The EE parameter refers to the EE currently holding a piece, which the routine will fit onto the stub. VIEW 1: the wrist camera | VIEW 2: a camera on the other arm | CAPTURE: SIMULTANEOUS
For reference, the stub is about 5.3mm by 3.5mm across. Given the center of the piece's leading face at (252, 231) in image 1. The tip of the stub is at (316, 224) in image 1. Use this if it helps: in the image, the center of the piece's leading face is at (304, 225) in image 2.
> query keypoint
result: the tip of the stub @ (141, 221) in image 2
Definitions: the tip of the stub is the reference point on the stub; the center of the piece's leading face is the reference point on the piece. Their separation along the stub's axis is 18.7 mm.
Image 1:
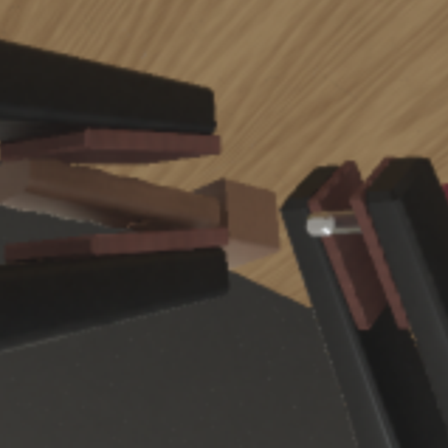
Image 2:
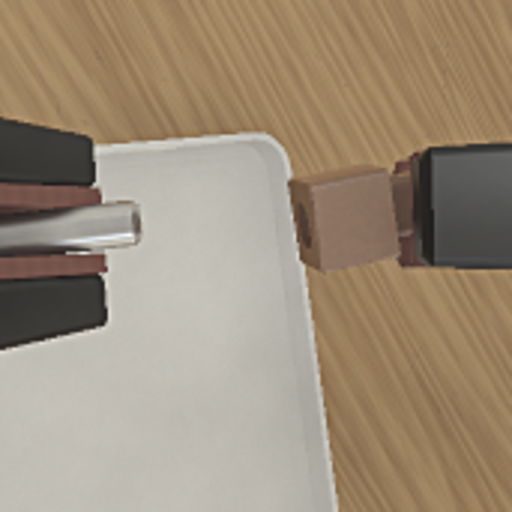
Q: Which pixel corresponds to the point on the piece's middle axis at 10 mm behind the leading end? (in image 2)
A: (383, 208)
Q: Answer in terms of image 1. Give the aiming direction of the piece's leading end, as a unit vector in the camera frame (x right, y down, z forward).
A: [0.61, 0.22, 0.76]
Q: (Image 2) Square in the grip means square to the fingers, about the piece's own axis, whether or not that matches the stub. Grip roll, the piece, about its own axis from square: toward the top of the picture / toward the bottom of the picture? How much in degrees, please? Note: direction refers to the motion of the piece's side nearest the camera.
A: 11 deg down
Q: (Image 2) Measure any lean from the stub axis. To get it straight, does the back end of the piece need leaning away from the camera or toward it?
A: Toward the camera
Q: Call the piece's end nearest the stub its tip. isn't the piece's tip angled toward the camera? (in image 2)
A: yes
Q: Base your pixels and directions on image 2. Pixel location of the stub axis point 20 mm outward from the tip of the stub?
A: (312, 201)
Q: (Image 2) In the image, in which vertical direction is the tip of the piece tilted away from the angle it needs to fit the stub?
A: Down
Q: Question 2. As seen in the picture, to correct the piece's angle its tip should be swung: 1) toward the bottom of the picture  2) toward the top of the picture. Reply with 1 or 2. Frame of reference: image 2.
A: 2
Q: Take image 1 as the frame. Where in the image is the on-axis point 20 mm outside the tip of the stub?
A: (230, 229)
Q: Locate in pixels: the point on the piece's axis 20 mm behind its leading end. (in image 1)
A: (137, 206)
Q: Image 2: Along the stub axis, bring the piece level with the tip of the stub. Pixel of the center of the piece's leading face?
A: (143, 244)
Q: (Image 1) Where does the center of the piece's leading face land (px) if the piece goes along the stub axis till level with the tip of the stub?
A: (330, 225)
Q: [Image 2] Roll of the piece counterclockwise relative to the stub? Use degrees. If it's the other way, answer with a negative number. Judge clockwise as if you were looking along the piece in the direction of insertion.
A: +9
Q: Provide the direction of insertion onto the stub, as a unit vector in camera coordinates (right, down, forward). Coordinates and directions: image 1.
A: [0.52, 0.02, 0.85]
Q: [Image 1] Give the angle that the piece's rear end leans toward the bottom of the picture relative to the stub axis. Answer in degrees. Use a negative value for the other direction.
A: -12
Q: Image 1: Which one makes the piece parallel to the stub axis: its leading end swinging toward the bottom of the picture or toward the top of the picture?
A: Up
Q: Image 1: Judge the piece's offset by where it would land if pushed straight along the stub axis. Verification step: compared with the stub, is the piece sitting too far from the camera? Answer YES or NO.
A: NO
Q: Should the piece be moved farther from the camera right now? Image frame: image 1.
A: Yes
